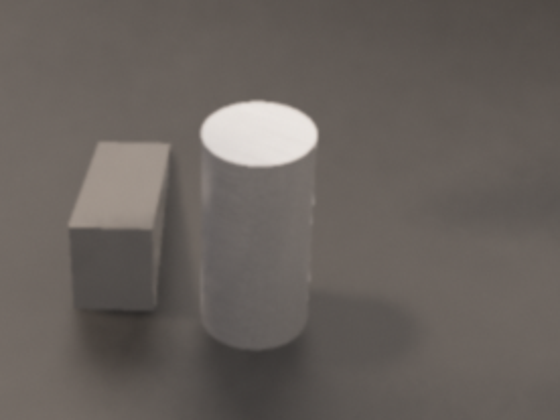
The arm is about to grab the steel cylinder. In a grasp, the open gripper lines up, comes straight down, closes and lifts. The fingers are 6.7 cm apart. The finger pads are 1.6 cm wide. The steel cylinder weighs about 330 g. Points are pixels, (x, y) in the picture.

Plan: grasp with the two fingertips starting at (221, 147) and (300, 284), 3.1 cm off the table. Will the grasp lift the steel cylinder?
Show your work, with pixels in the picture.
Way in: clear.
The fingers overlap it by 3.0 cm from their tips.
Width at the pads: 2.9 cm
Once gripped, the pads press on it head-on.
Weight: about 330 g
Center of mass: (256, 228), 0.3 cm horizontally from the middle of where it's gripped
The pads can hold that.
Answer: Yes.
